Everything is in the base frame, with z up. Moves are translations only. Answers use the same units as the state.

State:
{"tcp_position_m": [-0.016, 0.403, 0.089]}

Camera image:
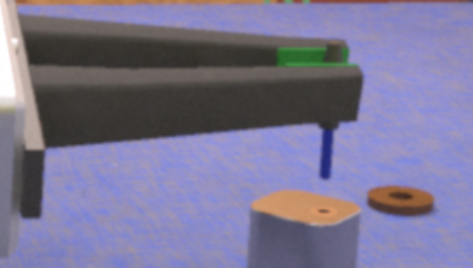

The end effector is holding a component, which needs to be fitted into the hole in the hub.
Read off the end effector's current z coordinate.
0.089
